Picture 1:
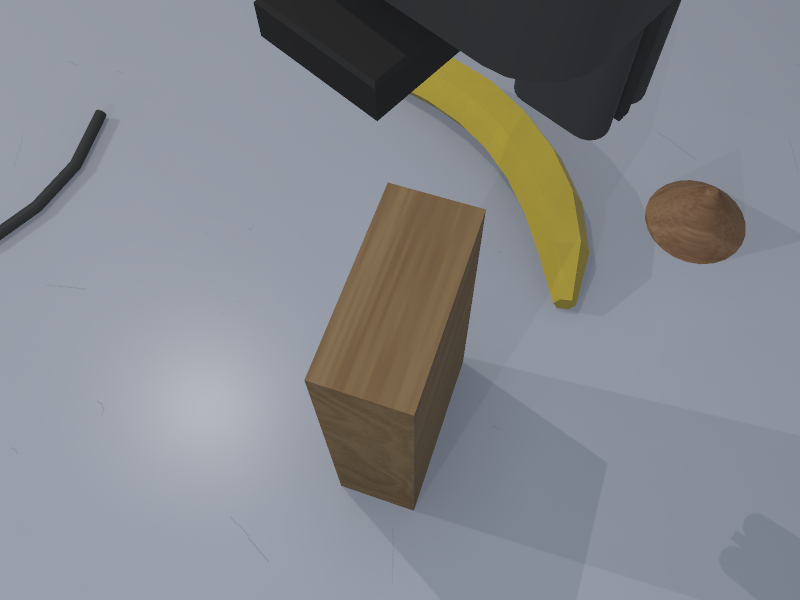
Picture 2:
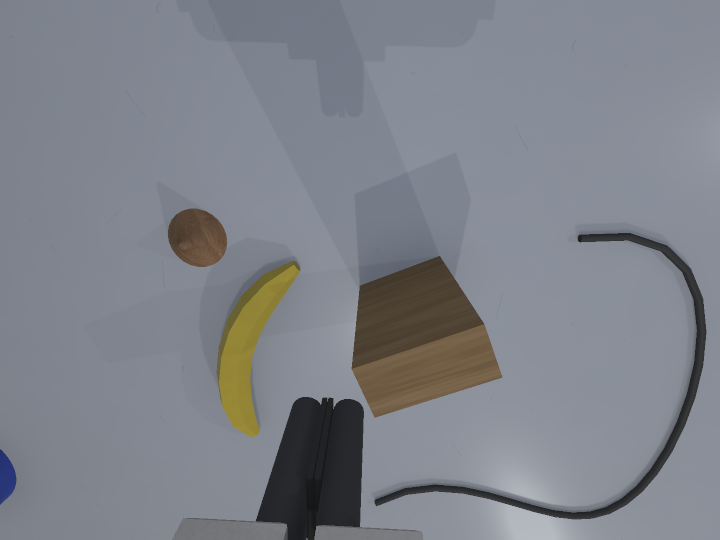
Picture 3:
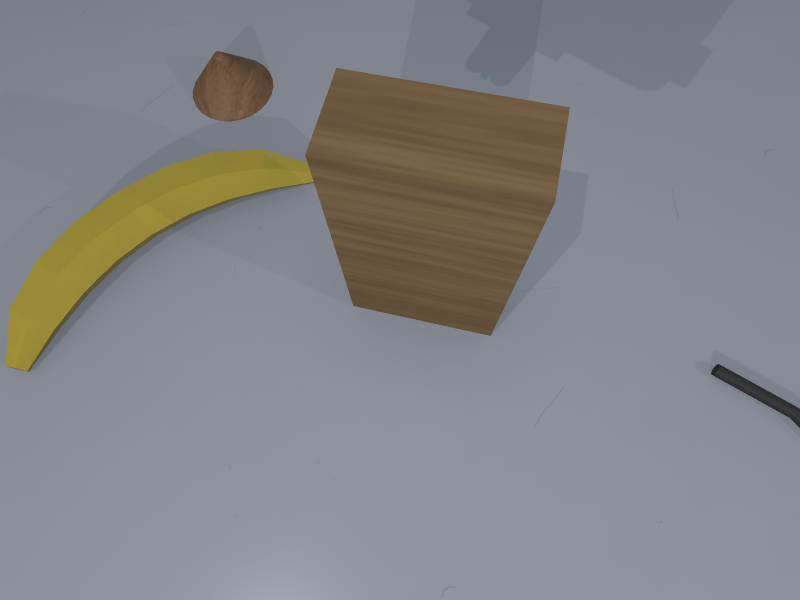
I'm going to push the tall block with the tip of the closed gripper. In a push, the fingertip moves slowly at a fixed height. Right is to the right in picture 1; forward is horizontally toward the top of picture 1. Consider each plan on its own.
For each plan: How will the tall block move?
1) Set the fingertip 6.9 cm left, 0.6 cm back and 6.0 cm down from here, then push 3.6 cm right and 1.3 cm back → It starts to tip over.
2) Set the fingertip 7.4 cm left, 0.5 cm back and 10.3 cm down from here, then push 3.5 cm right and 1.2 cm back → It starts to tip over.
